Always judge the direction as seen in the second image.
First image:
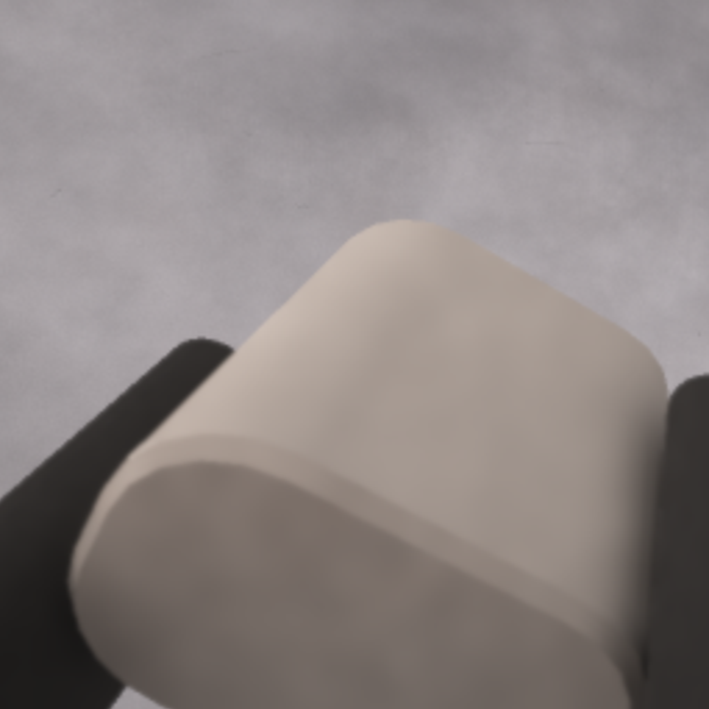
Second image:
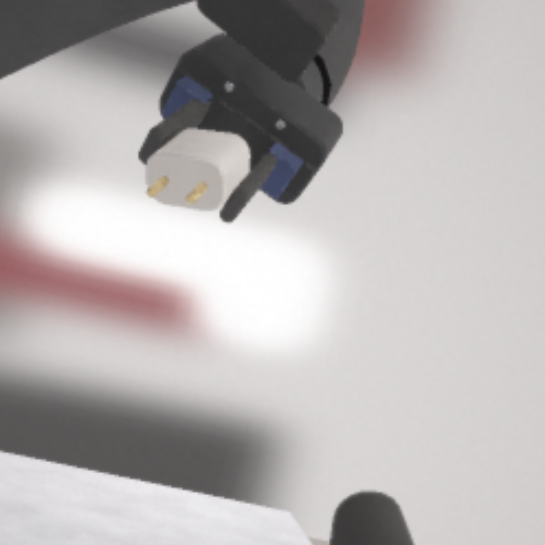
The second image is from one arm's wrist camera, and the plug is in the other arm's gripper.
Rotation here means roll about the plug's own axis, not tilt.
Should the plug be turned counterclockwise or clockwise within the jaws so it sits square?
clockwise

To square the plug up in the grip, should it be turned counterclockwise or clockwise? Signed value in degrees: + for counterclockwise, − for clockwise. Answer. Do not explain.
-29
